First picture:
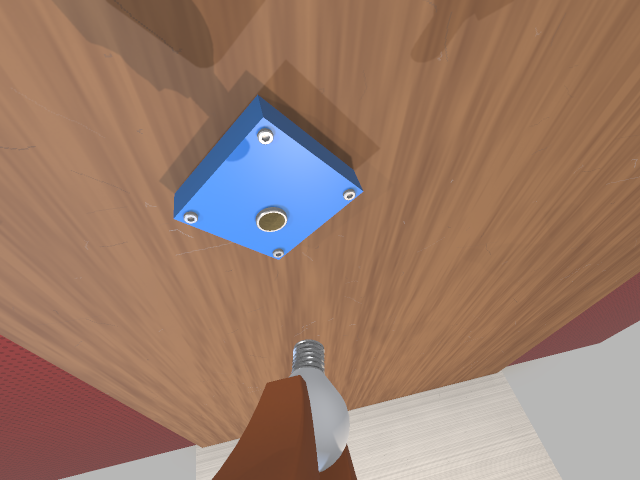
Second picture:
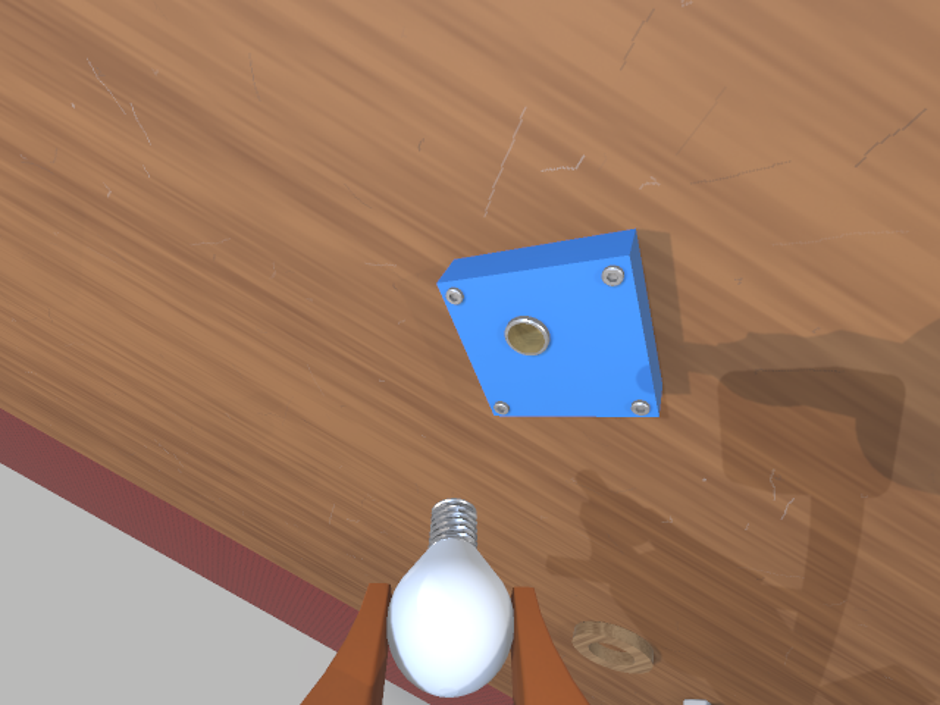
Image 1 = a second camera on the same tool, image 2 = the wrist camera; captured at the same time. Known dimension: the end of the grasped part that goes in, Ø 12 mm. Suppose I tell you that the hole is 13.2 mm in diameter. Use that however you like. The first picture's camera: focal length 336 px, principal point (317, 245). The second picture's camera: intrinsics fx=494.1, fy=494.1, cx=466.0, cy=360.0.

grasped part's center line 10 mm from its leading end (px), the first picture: (308, 372)
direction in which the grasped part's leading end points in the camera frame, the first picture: [0.01, -0.59, 0.80]
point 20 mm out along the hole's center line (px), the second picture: (509, 376)
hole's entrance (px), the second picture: (525, 338)
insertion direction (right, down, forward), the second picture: [0.35, -0.63, 0.69]
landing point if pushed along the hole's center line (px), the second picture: (524, 348)
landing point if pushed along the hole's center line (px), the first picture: (279, 218)
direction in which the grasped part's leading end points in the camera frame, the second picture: [0.01, -0.59, 0.80]
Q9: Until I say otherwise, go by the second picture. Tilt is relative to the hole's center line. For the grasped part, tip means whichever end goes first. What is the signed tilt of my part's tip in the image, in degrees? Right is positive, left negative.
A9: -18°
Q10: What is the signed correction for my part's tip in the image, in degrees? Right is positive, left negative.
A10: 18°
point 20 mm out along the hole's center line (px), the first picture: (278, 253)
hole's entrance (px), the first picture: (272, 221)
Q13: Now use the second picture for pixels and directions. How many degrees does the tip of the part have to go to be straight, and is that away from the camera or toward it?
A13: 11°, toward the camera
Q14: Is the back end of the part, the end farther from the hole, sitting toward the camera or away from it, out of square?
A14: Toward the camera
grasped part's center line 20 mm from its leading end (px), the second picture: (451, 586)
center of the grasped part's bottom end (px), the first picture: (308, 348)
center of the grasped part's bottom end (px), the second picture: (454, 511)
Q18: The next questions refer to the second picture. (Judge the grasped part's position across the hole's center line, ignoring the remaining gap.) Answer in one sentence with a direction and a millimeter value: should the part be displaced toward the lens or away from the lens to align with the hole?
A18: It should be displaced 4.4 mm toward the lens.
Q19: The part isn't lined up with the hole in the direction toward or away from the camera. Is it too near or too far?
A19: Too far
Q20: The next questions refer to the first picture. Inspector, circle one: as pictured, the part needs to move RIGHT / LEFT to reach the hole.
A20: Left
